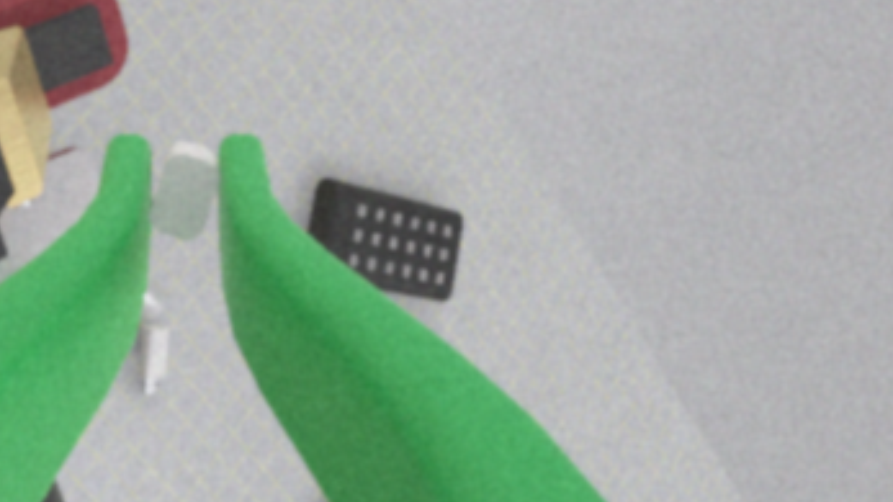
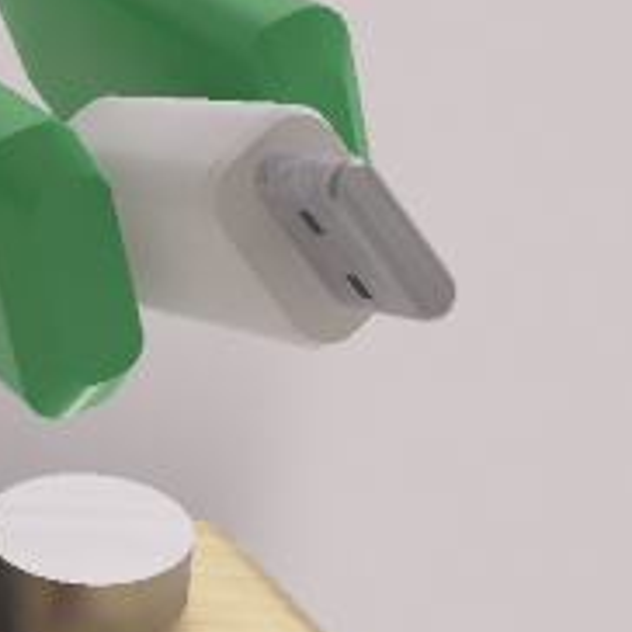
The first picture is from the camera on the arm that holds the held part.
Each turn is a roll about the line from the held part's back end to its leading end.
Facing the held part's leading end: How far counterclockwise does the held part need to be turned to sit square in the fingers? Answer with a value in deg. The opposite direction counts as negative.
-18
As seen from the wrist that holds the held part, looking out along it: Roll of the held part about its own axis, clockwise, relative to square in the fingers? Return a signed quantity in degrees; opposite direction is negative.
18
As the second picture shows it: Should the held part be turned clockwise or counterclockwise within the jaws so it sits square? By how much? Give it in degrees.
18° clockwise
